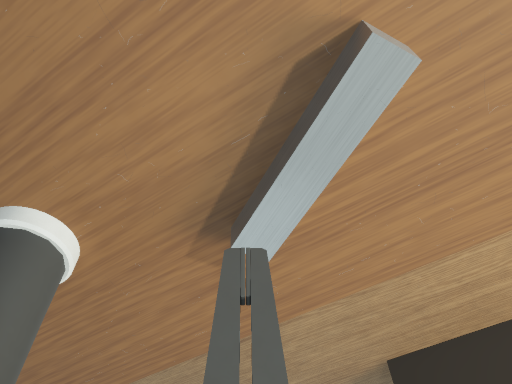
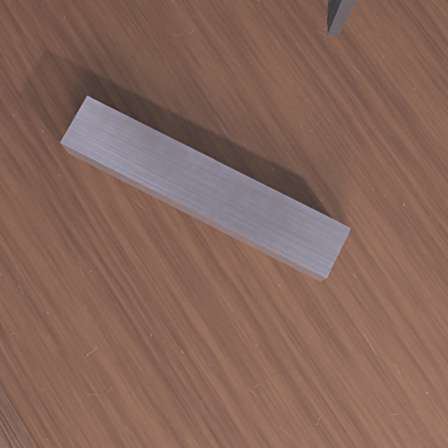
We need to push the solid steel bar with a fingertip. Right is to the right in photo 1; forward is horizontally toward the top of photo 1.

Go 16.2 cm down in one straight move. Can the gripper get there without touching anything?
Yes
